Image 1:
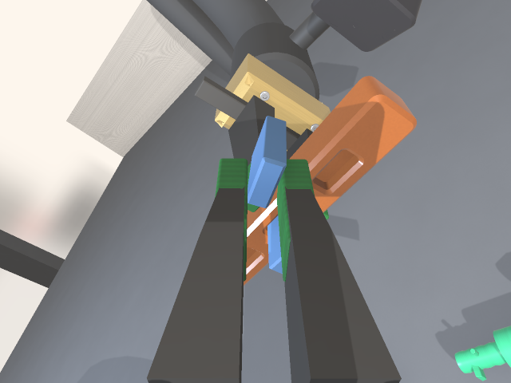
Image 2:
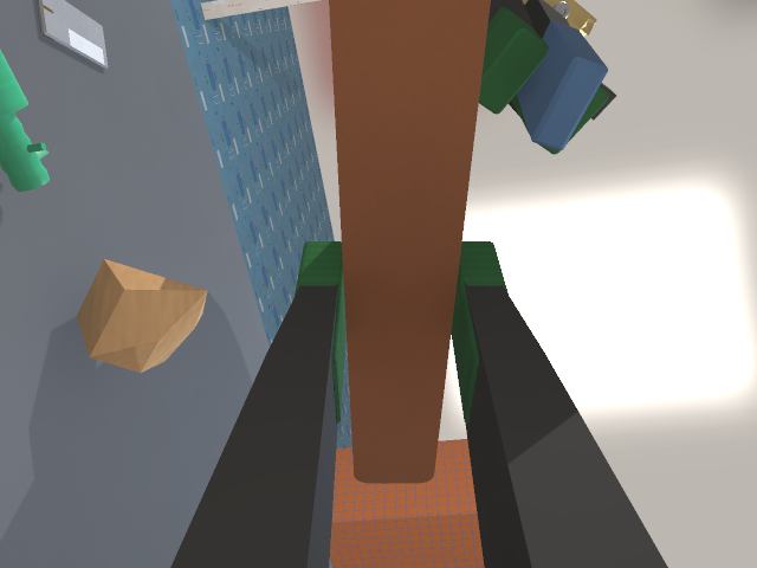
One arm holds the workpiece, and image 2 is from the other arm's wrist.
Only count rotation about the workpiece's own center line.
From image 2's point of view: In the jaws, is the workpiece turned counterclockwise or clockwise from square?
counterclockwise
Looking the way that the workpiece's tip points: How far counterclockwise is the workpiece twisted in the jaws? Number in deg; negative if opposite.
-16
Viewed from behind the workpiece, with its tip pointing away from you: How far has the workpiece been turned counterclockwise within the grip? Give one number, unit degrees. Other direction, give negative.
-16
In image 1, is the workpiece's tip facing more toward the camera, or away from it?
away
